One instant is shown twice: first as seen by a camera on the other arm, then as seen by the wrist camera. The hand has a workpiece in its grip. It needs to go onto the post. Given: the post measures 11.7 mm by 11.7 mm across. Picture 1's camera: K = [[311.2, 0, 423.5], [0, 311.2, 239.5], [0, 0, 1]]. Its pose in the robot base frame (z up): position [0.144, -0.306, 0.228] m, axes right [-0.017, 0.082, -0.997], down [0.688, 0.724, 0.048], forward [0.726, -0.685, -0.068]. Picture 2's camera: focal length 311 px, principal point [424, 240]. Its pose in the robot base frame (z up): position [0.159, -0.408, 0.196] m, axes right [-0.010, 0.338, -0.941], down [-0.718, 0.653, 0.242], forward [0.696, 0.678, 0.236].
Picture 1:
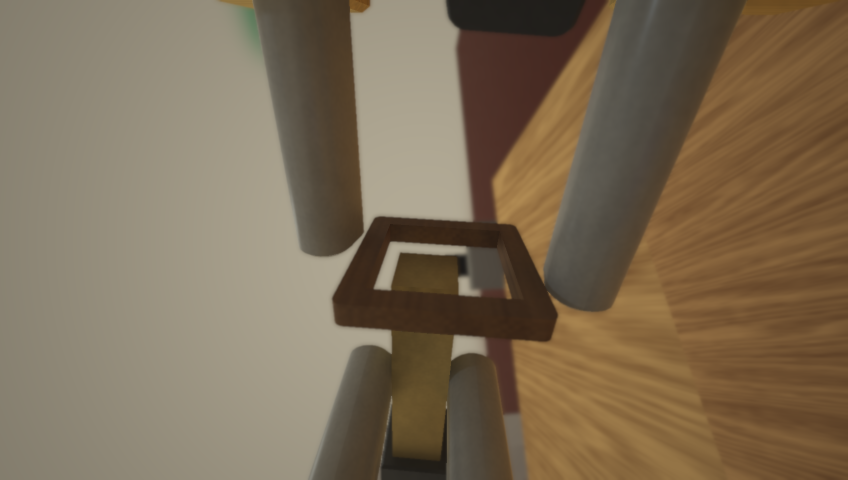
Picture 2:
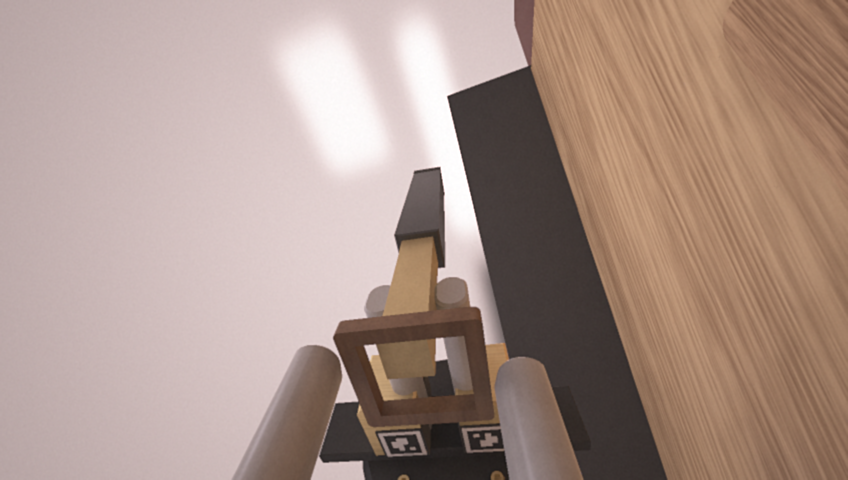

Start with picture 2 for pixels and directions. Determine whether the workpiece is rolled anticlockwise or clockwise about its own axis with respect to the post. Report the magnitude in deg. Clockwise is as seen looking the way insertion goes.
0°
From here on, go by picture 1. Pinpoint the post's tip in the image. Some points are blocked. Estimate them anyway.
[426, 269]
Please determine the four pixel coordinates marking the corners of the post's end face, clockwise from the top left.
[399, 252], [457, 255], [459, 290], [390, 285]
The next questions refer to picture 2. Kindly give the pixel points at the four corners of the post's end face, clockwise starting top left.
[375, 343], [426, 338], [435, 375], [387, 379]
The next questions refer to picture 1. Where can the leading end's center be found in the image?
[442, 274]
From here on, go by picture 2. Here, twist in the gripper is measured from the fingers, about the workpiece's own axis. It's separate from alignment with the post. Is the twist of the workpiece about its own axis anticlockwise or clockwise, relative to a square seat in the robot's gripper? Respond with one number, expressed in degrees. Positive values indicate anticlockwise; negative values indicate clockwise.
+12
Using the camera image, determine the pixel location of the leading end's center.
[419, 364]
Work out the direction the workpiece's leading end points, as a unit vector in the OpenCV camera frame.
[0.05, -0.45, 0.89]
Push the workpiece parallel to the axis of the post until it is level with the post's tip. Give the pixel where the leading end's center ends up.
[419, 363]
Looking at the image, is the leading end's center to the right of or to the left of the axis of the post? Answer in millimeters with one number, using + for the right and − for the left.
+3.3
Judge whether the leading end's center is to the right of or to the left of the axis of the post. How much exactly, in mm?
right, 3.3 mm
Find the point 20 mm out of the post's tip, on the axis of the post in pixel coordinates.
[393, 451]
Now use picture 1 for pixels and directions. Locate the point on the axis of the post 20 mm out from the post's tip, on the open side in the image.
[432, 162]
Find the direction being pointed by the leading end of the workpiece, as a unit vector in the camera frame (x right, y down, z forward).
[-0.04, 0.89, 0.45]
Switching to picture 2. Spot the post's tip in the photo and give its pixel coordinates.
[406, 360]
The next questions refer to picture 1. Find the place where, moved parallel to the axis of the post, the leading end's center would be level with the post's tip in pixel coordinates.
[442, 275]
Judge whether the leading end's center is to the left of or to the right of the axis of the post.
right
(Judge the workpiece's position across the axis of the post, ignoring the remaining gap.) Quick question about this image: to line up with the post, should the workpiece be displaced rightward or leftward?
It should be displaced leftward.
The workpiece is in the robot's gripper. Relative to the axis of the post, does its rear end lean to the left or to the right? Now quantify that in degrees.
0°
